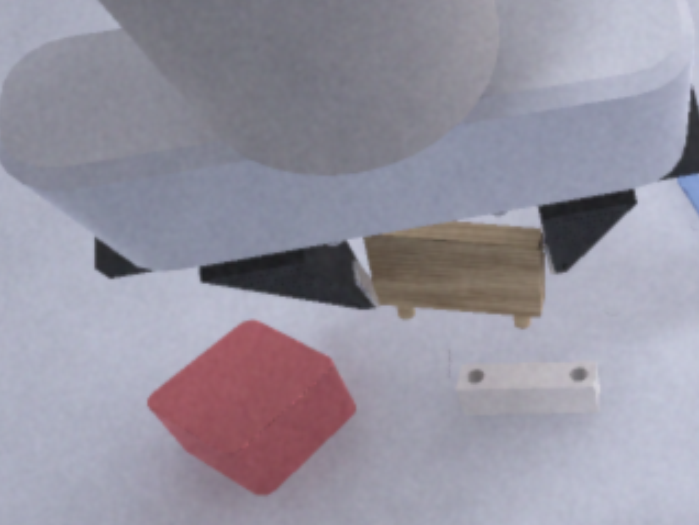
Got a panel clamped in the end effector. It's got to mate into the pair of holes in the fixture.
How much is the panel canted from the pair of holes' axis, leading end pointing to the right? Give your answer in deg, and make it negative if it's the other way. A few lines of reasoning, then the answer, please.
Leading end at (464, 320)
30 mm back along its center line: (455, 233)
If it were straight, that would be at (439, 240)
The difference has a component of 16.6 px to the right
At about 3.94 px/mm, that's 16.6 / 3.94 = 4.2 mm
Its top leans asin(4.2 / 30) = 8° that way, so its leading end points to the left
Final answer: -8

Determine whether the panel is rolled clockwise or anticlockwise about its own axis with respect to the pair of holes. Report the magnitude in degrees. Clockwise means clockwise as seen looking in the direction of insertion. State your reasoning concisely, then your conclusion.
Across its leading end, its midline runs from (398, 314) to (530, 325)
Matched to the pair of holes, that would run from (398, 316) to (530, 324)
So it's rolled about 2° clockwise
Final answer: Clockwise, 2 deg

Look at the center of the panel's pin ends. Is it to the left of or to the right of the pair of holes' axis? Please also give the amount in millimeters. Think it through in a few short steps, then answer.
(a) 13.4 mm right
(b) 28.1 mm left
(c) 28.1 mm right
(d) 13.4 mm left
Leading end at (464, 320), pair of holes at (527, 375)
Gap along the axis ≈ 28.6 mm
Pushed straight in, it lands at (484, 383)
Its miss has a component of 43.1 px to the left
Scale that way ≈ 3.22 px/mm
Offset = 43.1 / 3.22 = 13.4 mm
Final answer: d

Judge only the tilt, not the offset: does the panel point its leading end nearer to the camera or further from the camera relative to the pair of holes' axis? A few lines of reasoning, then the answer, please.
Leading end at (464, 320)
30 mm back along its center line: (455, 233)
If it were straight, that would be at (439, 240)
The difference has a component of 4.2 px further from the camera
At about 2.42 px/mm, that's 4.2 / 2.42 = 1.7 mm
Its top leans asin(1.7 / 30) = 3° that way, so its leading end points nearer to the camera
Final answer: Nearer

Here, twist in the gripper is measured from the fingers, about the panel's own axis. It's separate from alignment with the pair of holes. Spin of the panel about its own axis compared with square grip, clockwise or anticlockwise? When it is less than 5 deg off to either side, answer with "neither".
Clockwise
